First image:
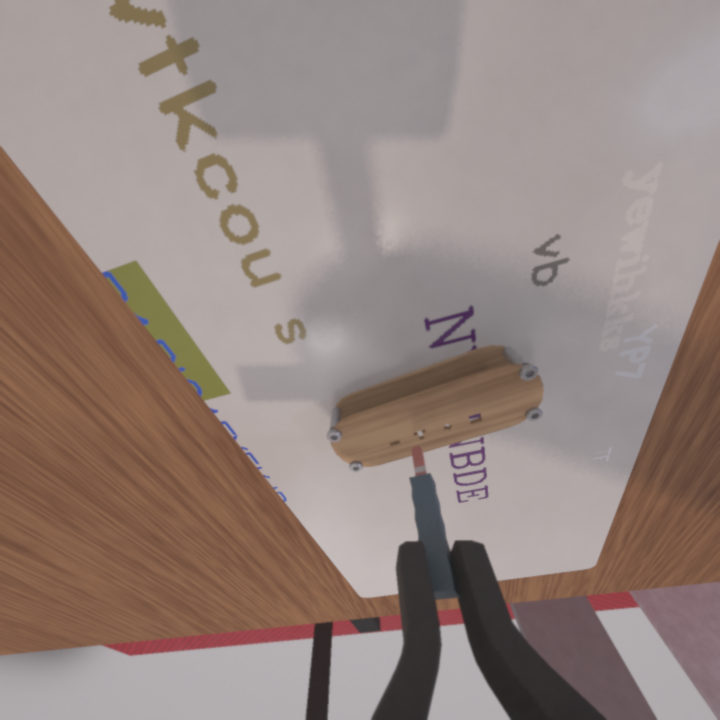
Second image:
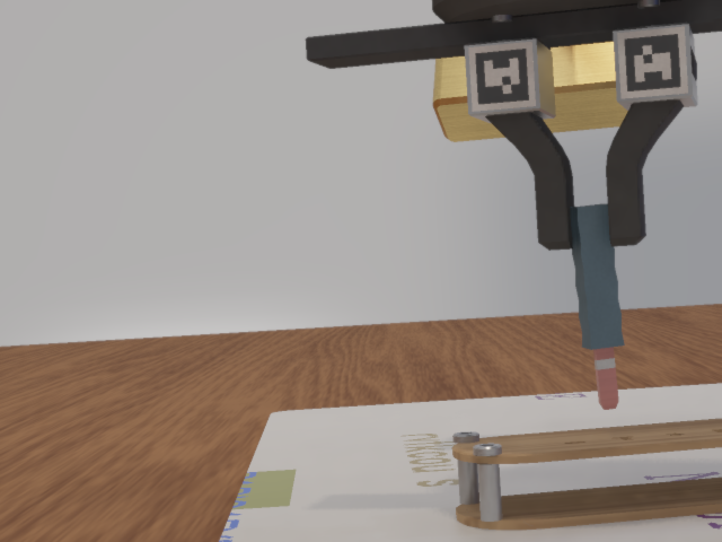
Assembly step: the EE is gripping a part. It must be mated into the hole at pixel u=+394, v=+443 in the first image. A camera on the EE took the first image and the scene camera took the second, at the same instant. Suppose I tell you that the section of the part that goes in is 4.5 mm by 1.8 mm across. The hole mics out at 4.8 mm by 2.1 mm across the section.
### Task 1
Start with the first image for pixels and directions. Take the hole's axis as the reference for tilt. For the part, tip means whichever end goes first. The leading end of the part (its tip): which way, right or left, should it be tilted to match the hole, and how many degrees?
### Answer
Left, 2.8°
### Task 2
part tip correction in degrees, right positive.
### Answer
-2.8
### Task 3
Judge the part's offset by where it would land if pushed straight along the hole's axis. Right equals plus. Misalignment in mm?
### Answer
9.0 mm
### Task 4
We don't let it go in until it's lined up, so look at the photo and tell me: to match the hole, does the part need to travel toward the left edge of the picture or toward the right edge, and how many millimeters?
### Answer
Toward the left edge, 9.0 mm
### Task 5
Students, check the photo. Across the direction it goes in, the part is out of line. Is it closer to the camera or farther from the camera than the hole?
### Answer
Closer
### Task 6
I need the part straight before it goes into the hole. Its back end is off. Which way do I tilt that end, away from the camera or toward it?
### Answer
Toward the camera.
